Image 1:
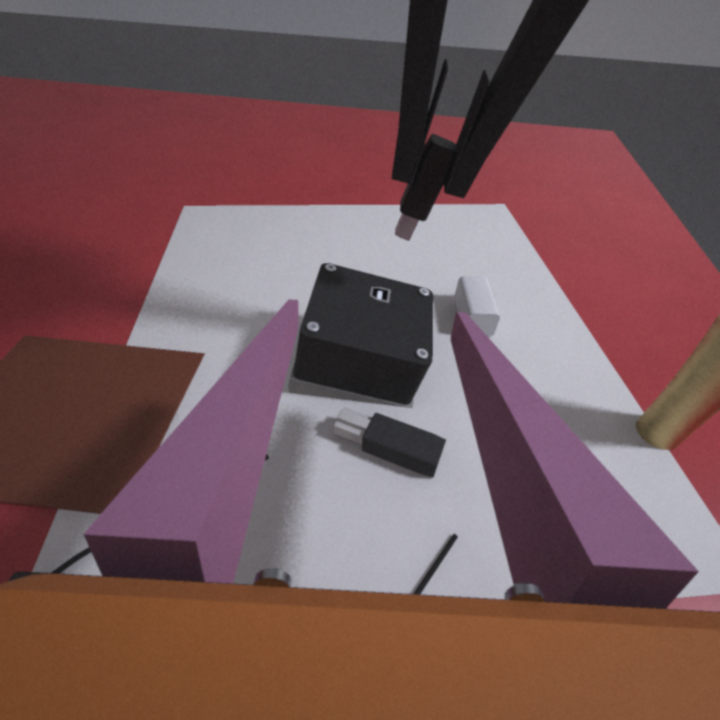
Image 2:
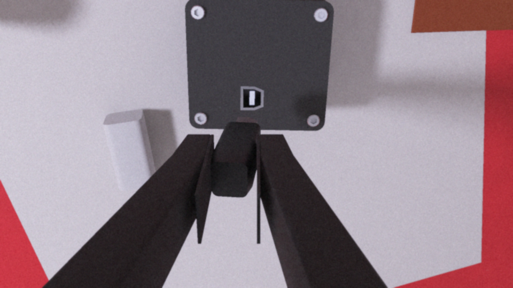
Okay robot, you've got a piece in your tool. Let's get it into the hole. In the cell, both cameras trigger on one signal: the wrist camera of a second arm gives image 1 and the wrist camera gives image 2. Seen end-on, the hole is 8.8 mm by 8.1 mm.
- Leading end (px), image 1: (401, 234)
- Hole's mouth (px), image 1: (380, 293)
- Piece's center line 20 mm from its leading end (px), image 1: (420, 194)
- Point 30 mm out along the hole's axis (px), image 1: (396, 244)
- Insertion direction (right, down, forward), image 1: [-0.21, 0.65, 0.73]
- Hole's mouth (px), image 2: (252, 98)
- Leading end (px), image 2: (247, 126)
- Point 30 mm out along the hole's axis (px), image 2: (251, 119)
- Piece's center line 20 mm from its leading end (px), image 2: (240, 148)
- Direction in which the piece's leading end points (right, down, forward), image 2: [0.11, -0.41, 0.91]
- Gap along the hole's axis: 35.1 mm
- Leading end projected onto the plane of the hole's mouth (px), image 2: (249, 100)
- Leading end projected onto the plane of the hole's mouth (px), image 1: (382, 293)
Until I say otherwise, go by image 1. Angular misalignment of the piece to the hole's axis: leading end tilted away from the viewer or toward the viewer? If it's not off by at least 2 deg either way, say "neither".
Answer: Toward
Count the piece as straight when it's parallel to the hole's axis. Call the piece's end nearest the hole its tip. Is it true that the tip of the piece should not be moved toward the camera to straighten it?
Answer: Yes
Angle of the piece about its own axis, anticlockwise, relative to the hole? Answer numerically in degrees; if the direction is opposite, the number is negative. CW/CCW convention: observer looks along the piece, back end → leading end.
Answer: 1
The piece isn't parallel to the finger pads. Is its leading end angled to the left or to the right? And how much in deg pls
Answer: Left, 6 deg
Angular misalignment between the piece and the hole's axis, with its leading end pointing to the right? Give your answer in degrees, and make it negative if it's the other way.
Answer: -6
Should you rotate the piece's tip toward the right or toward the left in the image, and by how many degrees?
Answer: Toward the right, 6°
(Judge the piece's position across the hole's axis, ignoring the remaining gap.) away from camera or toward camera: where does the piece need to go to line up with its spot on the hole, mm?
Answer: toward camera, 1.2 mm
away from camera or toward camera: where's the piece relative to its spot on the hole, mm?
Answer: away from camera, 1.2 mm
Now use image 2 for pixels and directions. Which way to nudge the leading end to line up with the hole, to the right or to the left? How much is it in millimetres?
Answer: Right, 1.3 mm
